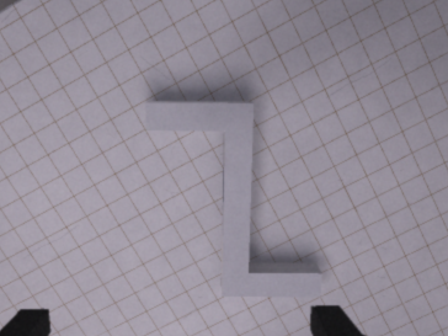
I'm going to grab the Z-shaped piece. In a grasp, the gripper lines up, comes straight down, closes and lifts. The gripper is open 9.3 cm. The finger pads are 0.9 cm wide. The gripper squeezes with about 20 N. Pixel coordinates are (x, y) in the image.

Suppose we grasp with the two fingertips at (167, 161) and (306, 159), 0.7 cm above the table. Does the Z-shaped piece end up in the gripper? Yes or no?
Yes
